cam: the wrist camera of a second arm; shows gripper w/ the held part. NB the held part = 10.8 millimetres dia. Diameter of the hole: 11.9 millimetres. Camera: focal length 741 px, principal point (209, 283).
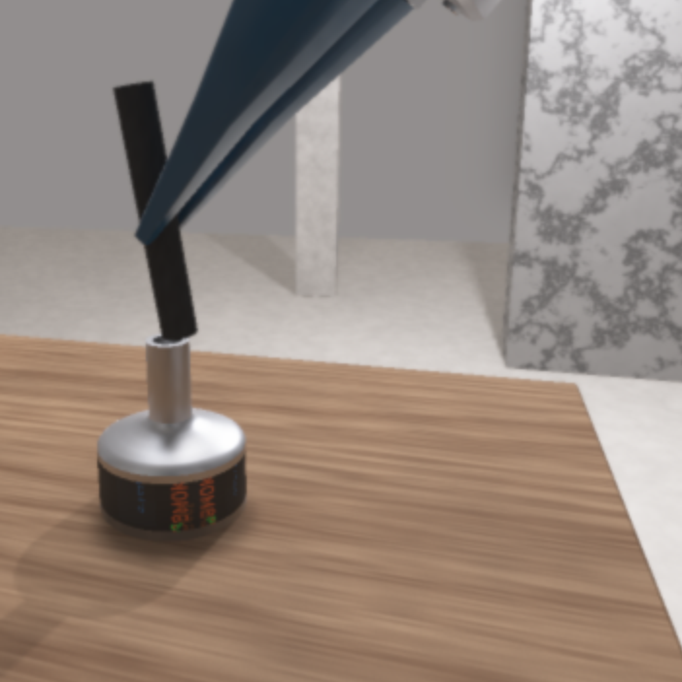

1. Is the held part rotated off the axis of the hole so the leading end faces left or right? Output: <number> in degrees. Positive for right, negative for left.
8

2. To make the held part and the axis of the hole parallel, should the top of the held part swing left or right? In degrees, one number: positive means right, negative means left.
8

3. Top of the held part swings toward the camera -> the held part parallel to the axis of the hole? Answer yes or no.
No

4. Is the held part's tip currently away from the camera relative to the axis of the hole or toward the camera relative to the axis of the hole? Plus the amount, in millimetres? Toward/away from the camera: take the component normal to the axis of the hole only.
Can't tell exactly from this view: somewhere between 73 mm toward and 63 mm toward. I'd look again from closer, or from another side.
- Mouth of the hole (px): (167, 339)
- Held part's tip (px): (179, 333)
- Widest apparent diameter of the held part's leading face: 37 px
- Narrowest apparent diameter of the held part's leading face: 13 px
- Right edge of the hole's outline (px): (182, 339)
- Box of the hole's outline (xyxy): [152, 335, 182, 344]
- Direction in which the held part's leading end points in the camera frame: [0.16, 0.94, 0.31]
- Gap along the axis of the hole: 23 mm
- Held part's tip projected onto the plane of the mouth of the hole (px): (182, 407)
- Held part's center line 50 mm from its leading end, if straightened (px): (173, 159)
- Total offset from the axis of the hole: 67 mm
